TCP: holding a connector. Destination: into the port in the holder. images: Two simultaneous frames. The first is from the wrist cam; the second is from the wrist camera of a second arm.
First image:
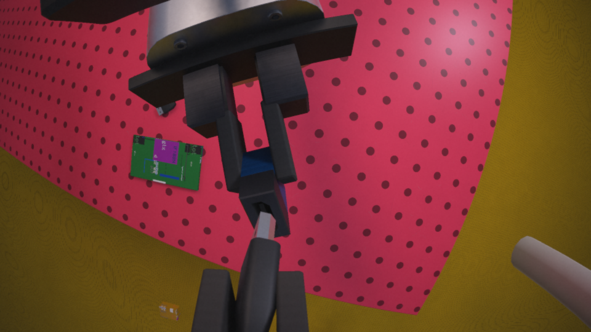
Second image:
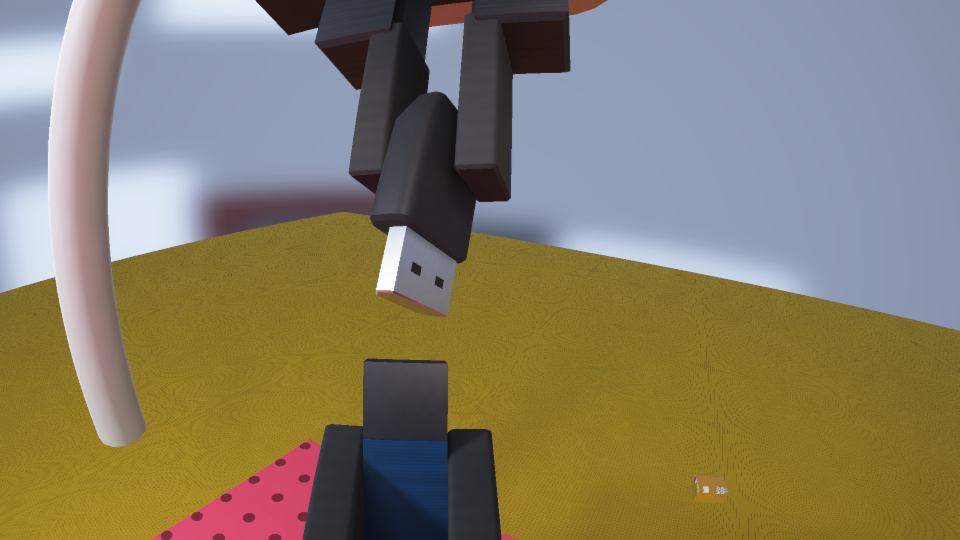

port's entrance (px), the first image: [266, 218]
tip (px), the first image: [263, 228]
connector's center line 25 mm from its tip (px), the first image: [251, 316]
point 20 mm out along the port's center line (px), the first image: [268, 275]
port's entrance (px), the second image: [411, 360]
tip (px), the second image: [409, 305]
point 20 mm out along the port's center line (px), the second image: [415, 228]
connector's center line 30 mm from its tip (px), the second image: [446, 123]
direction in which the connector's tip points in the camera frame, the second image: [-0.15, 0.95, -0.27]
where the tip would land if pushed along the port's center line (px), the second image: [407, 360]
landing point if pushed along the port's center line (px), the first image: [262, 209]
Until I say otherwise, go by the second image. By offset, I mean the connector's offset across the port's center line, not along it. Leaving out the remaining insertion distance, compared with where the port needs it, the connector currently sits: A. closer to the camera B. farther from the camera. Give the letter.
A
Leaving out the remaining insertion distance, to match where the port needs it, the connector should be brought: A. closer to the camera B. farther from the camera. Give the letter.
B
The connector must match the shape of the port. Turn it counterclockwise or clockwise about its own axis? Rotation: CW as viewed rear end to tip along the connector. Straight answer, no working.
counterclockwise
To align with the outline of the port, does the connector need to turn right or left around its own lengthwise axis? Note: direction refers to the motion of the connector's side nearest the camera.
right
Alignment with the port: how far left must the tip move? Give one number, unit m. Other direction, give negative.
-0.0005
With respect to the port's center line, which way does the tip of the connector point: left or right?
left
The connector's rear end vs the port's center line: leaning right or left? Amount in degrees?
right, 8.6°
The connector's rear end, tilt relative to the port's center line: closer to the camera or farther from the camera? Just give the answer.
farther
